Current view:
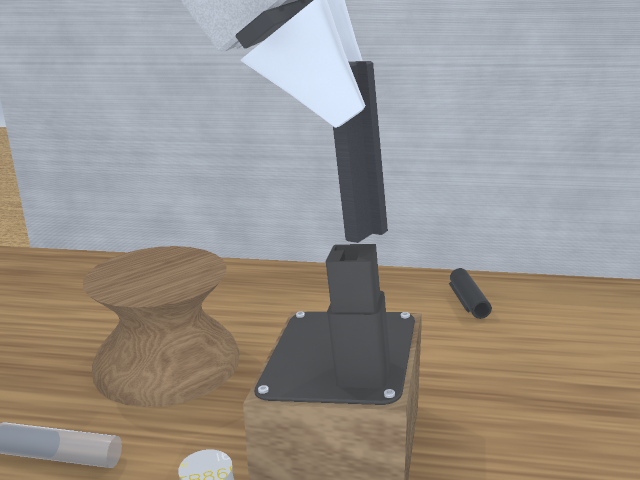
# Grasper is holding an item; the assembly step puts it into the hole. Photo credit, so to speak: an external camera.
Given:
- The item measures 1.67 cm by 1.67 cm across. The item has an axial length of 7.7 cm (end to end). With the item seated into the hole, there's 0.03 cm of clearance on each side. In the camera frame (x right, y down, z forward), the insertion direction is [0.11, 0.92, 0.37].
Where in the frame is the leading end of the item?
(362, 236)
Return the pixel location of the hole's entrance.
(351, 252)
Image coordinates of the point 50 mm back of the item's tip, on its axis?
(351, 128)
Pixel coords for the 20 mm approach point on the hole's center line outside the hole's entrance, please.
(347, 211)
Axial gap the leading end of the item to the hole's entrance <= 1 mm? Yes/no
no
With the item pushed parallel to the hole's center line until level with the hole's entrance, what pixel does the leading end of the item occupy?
(363, 247)
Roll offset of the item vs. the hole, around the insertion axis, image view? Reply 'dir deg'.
cw 26
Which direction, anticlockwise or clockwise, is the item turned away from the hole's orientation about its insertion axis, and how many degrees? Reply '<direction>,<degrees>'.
clockwise,26
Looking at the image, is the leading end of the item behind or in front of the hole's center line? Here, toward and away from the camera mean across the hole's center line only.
behind
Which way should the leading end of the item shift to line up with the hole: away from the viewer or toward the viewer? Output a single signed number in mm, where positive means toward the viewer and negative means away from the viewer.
5.2
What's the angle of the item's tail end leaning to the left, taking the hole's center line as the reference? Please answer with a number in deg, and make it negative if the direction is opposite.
0
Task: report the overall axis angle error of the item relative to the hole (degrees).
1°
